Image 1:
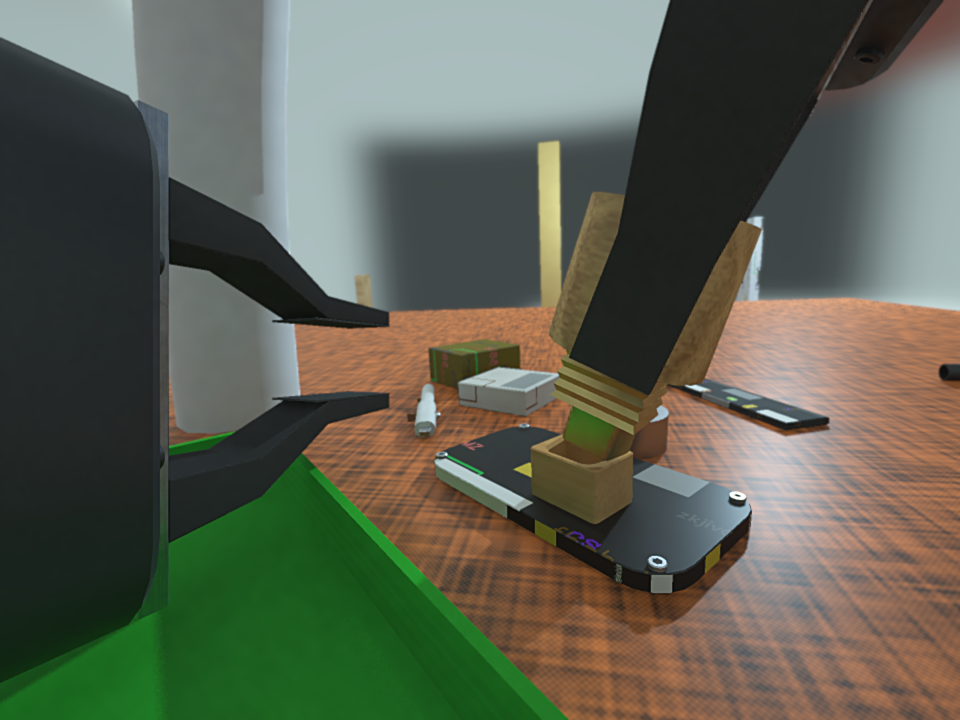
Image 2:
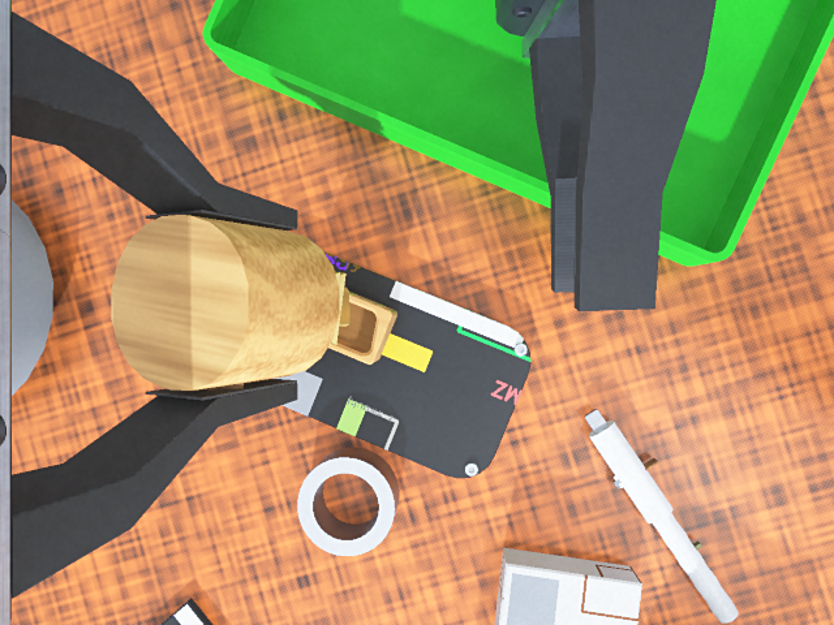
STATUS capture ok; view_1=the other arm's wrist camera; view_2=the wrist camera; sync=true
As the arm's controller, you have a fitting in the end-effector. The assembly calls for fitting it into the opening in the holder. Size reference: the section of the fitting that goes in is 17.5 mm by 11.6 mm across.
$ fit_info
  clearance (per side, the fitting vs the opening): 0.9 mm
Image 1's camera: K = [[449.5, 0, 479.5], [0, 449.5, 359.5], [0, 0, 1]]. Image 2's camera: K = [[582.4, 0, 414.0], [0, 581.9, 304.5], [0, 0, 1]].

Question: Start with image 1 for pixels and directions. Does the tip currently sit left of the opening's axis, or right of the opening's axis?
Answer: right

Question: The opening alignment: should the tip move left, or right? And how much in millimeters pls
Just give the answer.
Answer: left, 3.0 mm

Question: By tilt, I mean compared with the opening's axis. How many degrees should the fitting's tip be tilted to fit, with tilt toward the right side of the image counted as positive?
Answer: 17°

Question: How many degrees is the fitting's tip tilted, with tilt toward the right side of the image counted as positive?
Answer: -17°

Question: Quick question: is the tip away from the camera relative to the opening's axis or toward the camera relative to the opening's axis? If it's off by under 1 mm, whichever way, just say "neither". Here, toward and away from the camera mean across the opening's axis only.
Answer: toward

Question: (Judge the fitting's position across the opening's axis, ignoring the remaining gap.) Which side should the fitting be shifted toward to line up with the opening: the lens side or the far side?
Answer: the far side

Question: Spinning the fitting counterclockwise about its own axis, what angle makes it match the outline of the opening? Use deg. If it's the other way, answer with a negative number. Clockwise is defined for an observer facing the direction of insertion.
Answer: -13

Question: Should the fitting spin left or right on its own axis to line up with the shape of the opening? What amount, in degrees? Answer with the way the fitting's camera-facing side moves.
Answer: left, 13 deg

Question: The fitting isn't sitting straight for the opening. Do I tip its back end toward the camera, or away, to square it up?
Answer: Away

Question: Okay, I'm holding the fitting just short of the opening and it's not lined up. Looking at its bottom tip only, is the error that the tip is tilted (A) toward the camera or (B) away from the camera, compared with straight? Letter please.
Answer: B
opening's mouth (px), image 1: [580, 449]
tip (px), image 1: [591, 443]
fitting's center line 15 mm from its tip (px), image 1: [609, 394]
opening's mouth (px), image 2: [347, 324]
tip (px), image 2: [327, 303]
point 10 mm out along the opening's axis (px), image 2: [340, 325]
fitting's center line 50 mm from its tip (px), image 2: [213, 302]
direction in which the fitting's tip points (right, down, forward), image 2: [0.38, 0.00, 0.93]
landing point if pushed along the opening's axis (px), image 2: [331, 303]
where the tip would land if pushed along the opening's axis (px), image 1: [591, 460]
